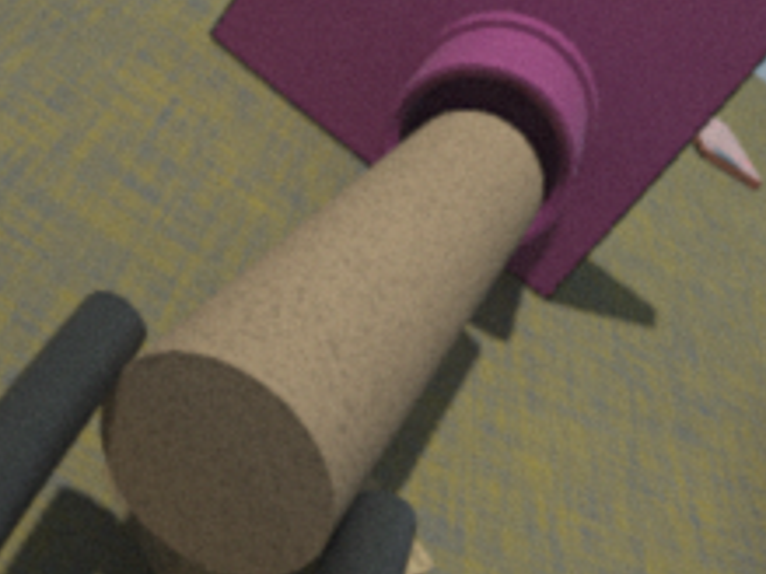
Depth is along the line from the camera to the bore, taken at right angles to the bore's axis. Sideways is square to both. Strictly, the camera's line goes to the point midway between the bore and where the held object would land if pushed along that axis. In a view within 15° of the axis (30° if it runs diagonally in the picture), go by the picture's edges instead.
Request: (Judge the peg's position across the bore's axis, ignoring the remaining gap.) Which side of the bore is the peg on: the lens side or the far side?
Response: the far side
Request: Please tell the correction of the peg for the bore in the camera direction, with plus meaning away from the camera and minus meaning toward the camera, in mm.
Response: -1.6 mm
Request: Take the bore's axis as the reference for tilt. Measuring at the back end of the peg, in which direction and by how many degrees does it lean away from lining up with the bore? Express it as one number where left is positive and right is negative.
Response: +7°
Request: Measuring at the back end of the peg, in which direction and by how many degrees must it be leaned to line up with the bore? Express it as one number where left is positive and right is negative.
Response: -7°
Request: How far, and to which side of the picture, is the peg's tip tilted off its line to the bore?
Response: 7° to the right
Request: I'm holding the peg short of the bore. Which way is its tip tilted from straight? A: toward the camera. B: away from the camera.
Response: B
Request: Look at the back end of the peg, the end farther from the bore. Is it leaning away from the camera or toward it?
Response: Toward it
